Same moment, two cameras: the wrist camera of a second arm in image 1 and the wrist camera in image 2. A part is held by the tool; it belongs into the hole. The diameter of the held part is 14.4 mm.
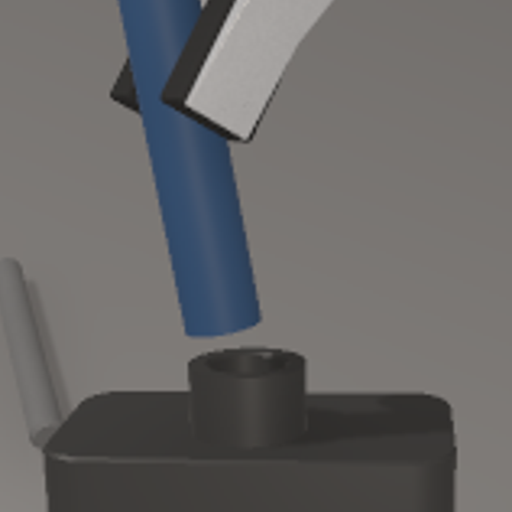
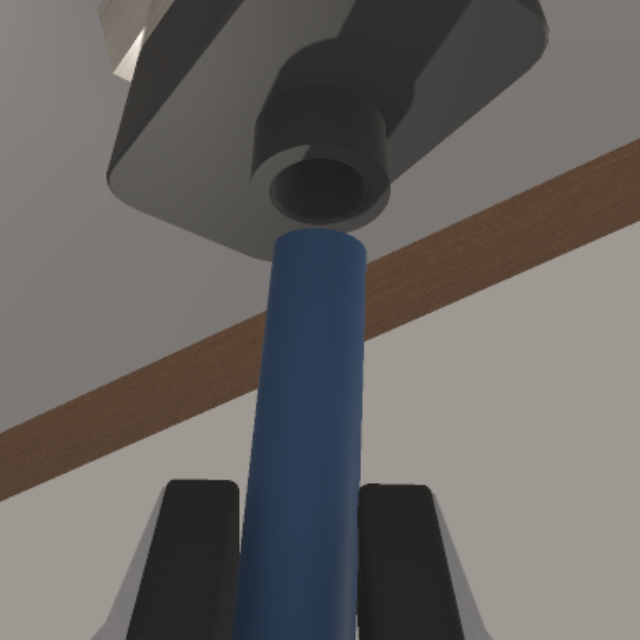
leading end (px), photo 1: [223, 325]
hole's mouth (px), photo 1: [247, 362]
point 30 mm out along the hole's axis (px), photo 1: [242, 202]
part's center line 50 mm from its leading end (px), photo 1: [170, 56]
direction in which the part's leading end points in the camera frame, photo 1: [0.19, 0.95, 0.23]
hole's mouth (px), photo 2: [319, 193]
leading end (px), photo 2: [319, 251]
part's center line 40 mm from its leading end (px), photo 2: [299, 542]
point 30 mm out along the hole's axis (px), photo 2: [319, 371]
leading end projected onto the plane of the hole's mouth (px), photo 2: [319, 212]
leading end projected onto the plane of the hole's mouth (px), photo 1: [224, 366]

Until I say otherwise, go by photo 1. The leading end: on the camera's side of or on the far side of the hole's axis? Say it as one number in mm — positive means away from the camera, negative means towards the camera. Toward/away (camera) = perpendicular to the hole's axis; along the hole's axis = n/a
-2.3

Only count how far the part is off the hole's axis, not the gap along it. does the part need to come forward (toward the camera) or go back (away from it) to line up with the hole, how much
back, 2.3 mm

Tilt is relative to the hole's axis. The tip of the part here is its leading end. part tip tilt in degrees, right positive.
9

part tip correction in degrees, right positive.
-9

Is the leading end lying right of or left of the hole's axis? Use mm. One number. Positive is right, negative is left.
-4.2

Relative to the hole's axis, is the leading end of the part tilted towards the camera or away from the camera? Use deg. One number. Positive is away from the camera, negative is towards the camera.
+1
